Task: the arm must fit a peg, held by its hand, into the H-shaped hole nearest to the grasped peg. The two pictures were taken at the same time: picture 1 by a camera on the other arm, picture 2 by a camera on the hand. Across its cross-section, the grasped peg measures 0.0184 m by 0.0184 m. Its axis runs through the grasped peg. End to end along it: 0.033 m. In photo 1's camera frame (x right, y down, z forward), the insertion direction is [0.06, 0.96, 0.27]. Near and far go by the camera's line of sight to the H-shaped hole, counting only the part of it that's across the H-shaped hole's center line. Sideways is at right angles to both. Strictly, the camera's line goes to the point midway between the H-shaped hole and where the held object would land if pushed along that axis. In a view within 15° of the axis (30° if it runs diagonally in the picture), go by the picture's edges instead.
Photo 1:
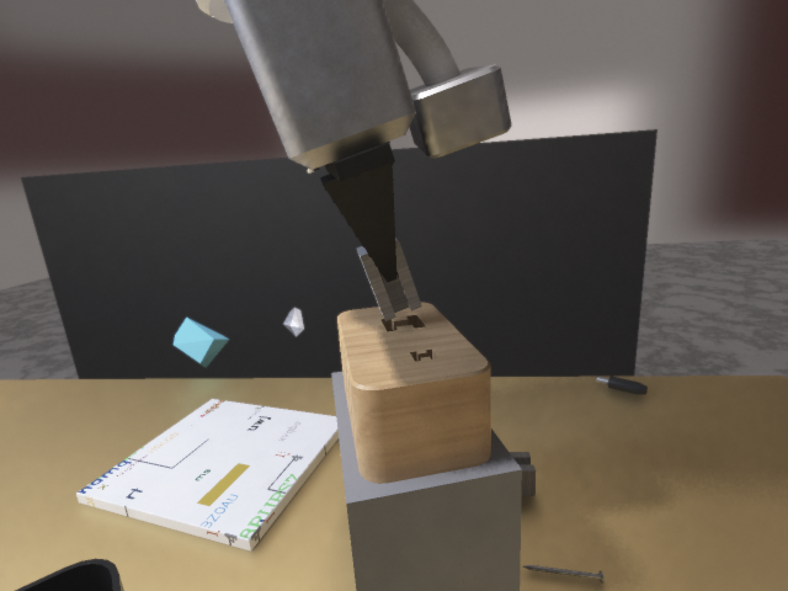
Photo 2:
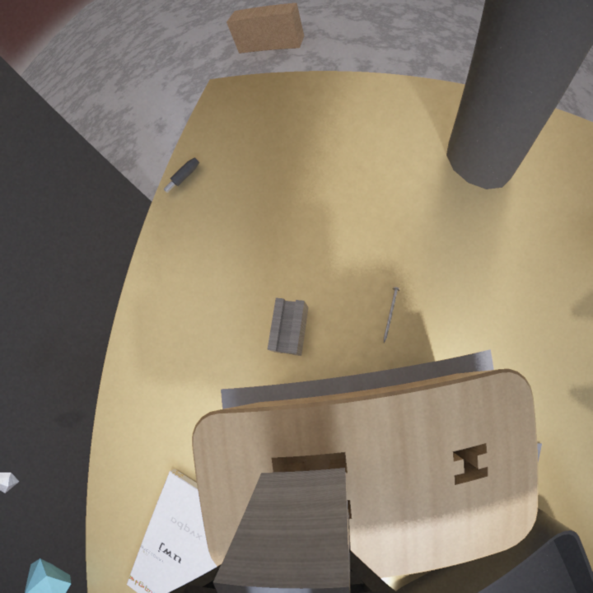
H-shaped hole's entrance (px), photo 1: (402, 322)
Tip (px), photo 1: (399, 307)
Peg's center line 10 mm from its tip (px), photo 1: (393, 289)
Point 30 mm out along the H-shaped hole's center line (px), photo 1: (398, 263)
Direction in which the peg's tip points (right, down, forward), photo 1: [0.33, 0.89, 0.33]
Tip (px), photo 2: (307, 503)
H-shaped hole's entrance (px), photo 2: (311, 489)
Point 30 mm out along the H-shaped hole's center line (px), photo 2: (286, 543)
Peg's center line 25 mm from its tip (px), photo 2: (294, 584)
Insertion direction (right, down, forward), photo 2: [0.19, 0.27, 0.94]
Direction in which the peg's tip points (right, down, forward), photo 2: [0.12, 0.00, 0.99]
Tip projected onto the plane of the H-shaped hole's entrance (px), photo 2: (311, 492)
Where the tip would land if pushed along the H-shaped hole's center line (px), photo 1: (400, 323)
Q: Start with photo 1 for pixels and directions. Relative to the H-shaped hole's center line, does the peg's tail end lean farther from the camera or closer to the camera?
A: Closer
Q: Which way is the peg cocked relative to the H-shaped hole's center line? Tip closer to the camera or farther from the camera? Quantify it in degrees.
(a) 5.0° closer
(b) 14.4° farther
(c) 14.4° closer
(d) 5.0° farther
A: d
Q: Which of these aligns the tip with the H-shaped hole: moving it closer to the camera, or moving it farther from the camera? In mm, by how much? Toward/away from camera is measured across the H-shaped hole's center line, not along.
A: Farther, 0.1 mm
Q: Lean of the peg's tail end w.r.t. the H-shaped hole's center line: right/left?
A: Left
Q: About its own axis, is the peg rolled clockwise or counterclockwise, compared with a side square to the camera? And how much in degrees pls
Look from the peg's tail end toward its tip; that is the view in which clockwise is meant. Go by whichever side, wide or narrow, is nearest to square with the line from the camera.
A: Counterclockwise, 3.8°
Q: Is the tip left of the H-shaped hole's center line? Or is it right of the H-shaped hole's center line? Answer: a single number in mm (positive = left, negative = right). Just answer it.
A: 0.8
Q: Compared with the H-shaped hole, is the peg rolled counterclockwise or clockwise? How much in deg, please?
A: Clockwise, 1.2°
